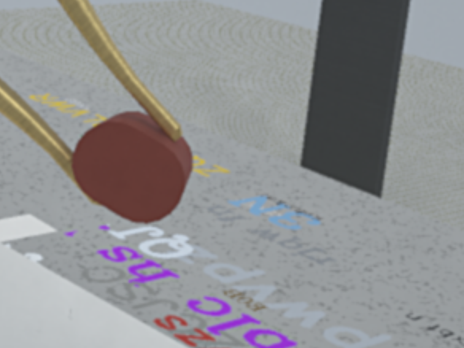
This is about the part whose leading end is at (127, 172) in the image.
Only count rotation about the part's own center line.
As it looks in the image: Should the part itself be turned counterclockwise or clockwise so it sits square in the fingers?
Clockwise

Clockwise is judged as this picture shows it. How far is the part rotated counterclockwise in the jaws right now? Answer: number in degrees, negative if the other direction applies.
+18

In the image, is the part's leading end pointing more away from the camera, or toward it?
Toward
